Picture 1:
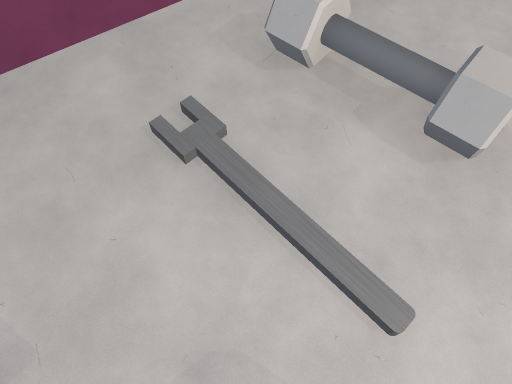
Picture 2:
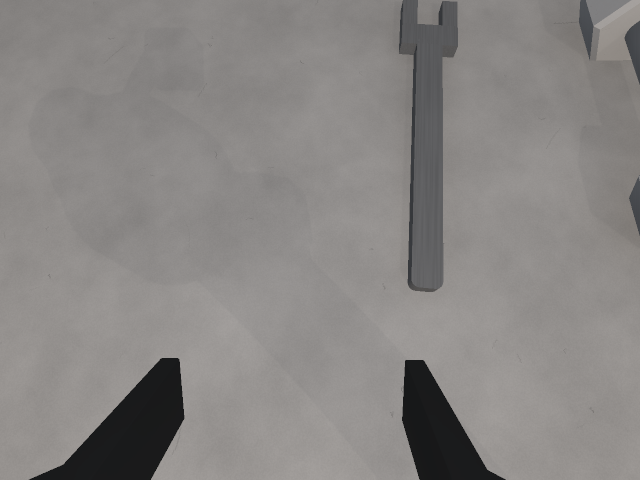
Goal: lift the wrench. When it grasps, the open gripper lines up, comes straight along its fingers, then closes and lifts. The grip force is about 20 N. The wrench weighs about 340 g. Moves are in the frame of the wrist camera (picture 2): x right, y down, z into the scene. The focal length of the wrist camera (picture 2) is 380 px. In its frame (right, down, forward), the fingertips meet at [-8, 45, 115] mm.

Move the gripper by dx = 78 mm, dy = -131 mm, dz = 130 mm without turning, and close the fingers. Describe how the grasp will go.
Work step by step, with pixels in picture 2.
Open fingertips: [375, 108] and [479, 107]
Their height above the table: 11 mm
Way in: clear.
The fingers overlap it by 5 mm from their tips.
Width at the pads: 17 mm
Once gripped, the pads press on it about 5° from head-on.
Weight: about 340 g
Center of mass: [427, 116]
The pads can hold that.
Answer: It's held firmly, and lifts cleanly.
